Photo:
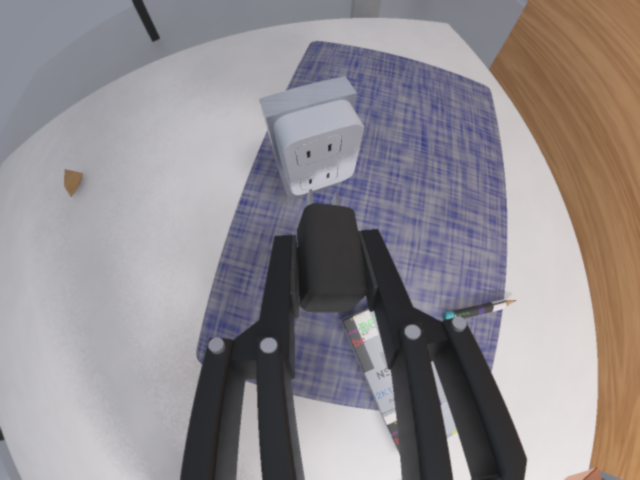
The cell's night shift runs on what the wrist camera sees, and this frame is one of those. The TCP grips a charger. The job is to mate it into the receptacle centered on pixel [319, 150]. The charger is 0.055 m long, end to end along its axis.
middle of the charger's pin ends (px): (322, 194)
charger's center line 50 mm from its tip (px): (332, 292)
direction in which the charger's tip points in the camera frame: [-0.08, -0.82, 0.57]
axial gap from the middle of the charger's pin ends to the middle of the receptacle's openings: 29.2 mm
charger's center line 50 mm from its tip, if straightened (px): (362, 292)
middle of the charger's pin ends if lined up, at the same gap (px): (339, 194)
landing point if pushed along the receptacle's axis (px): (302, 148)
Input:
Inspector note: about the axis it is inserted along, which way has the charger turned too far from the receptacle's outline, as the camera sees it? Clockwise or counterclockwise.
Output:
clockwise
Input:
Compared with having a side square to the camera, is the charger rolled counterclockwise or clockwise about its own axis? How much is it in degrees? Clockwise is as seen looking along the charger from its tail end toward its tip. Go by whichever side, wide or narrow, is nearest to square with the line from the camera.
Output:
clockwise, 19°
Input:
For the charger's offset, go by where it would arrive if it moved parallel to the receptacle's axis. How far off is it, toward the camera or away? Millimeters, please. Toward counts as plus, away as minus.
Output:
+9.2 mm
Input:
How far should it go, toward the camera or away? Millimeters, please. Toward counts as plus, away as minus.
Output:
-9.2 mm
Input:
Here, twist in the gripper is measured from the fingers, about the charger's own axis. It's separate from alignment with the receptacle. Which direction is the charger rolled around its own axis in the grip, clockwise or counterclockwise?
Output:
clockwise
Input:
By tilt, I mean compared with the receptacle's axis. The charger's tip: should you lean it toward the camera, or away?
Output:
toward
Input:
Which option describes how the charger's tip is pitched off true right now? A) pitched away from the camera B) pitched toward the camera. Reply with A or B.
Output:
A
